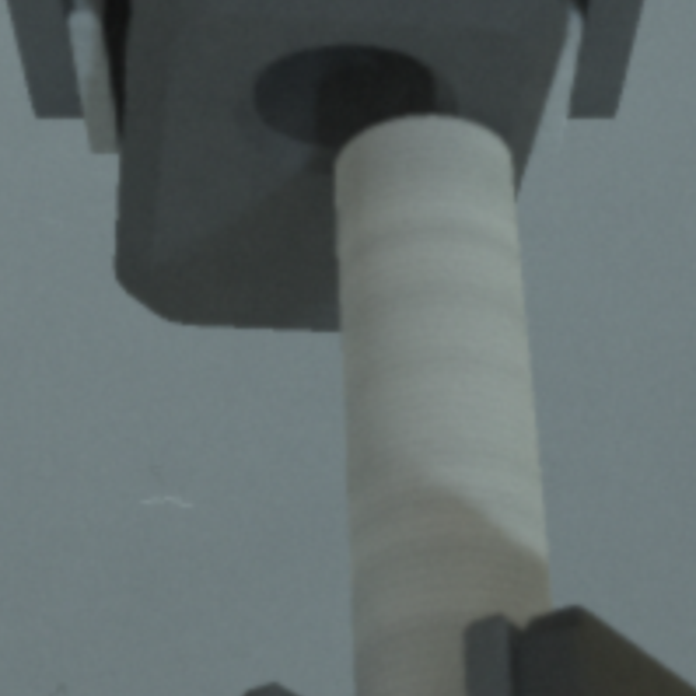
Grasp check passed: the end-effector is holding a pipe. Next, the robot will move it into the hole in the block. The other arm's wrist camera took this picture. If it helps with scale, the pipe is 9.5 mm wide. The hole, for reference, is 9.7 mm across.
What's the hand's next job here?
Move the pipe 4.0 mm to the left and 5.0 mm nearer to the camera. Then guide it straight in.

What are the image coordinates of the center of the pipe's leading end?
(423, 169)

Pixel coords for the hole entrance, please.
(345, 112)

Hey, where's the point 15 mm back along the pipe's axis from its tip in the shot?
(439, 413)

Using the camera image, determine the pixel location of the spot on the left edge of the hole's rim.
(253, 115)

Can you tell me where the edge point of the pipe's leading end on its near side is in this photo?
(422, 116)

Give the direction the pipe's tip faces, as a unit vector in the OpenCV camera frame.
[-0.03, -0.79, 0.61]

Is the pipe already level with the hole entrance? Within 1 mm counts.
Yes

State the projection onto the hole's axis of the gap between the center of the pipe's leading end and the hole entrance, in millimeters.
0.3

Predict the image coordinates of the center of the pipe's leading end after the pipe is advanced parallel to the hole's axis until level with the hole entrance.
(422, 164)

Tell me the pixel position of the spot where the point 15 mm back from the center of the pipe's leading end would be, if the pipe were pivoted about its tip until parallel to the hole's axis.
(433, 418)
